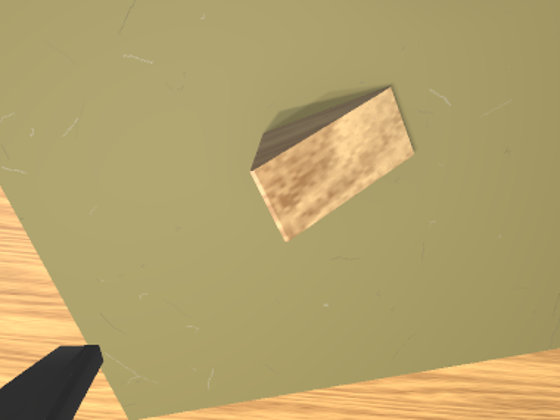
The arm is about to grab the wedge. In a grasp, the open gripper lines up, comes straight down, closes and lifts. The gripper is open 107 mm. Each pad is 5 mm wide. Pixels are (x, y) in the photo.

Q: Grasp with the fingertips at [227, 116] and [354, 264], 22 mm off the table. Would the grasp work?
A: Yes.
